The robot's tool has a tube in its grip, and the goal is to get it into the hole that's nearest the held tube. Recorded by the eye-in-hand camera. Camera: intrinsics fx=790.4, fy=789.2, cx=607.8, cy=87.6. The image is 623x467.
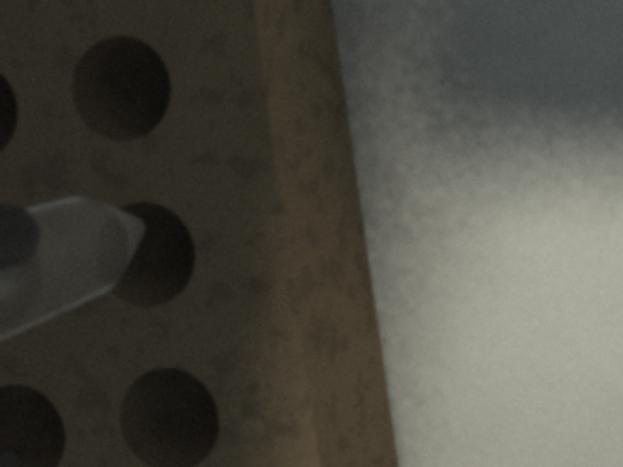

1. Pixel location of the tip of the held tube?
(133, 228)
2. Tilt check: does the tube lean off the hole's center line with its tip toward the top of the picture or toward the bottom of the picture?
up
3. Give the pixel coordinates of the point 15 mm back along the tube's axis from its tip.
(25, 266)
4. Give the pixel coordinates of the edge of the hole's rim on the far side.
(98, 268)
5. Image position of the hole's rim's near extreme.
(192, 240)
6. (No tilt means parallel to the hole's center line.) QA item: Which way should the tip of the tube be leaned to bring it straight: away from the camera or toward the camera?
The tip should be leaned 6° toward the camera.
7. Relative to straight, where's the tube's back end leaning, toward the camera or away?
It's leaning toward the camera.
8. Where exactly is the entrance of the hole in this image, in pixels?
(145, 254)
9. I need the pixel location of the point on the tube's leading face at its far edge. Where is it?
(122, 231)
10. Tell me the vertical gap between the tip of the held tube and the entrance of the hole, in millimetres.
1.7 mm
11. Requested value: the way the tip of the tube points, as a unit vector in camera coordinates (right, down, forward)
[0.00, -0.04, 1.00]
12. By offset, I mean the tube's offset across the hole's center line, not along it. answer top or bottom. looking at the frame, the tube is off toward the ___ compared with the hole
top
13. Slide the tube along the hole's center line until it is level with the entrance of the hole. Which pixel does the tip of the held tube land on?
(144, 225)
